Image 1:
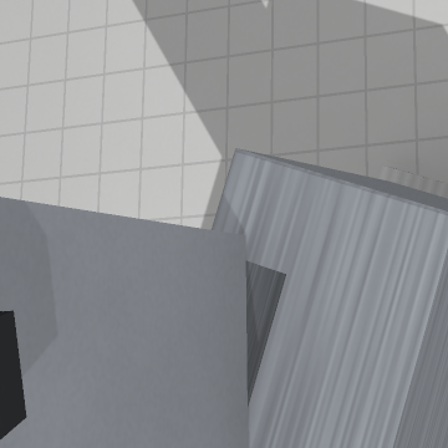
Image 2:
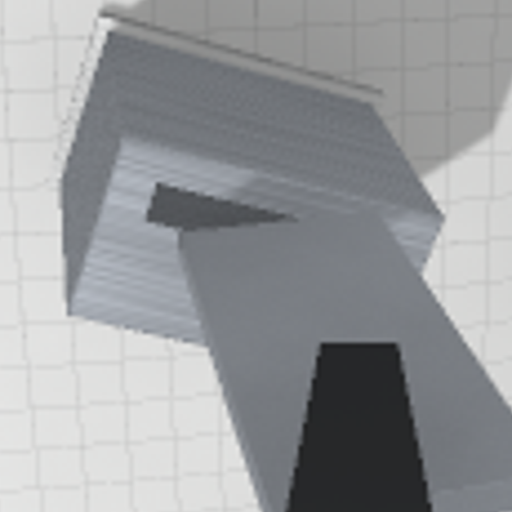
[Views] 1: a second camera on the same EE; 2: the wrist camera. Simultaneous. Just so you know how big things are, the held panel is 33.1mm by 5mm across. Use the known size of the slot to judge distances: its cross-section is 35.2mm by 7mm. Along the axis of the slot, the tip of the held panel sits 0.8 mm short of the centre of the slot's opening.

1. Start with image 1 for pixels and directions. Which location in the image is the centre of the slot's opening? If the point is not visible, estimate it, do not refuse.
(225, 398)
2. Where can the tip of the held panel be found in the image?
(231, 365)
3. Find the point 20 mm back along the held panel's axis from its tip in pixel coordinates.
(142, 367)
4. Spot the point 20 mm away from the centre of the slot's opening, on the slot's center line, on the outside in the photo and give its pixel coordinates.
(139, 410)
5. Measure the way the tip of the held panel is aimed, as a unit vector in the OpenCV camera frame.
[0.38, 0.24, 0.89]
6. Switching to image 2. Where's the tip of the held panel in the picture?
(278, 234)
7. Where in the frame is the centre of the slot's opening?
(252, 227)
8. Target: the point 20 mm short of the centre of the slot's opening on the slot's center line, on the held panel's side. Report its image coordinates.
(272, 285)
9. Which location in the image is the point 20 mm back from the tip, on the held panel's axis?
(305, 289)
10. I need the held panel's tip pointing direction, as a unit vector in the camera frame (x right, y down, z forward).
[-0.25, -0.23, 0.94]
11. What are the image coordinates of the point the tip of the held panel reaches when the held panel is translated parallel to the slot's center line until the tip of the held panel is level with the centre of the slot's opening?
(278, 232)
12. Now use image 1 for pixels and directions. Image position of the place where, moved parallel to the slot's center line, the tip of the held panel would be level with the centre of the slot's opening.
(234, 365)
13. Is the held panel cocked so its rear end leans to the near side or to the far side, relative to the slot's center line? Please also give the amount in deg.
far side, 1 degree
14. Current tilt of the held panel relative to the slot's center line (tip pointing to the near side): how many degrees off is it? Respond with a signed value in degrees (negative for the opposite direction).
+1
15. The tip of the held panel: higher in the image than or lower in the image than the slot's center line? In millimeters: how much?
higher, 4.1 mm
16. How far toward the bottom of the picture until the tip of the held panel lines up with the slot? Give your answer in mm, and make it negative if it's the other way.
+4.1
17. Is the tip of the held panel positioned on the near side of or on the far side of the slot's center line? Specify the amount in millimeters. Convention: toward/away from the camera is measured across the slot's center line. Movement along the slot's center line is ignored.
near side, 1.6 mm
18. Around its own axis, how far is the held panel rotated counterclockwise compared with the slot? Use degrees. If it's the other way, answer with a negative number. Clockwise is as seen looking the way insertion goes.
+21
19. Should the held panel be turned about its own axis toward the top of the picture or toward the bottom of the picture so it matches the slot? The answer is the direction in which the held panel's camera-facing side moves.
down
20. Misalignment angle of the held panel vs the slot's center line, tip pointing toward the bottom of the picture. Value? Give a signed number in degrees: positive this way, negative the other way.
+2
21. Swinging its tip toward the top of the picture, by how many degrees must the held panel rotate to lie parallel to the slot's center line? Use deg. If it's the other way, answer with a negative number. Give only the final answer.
+2
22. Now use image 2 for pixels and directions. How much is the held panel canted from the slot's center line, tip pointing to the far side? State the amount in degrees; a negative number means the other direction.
+1
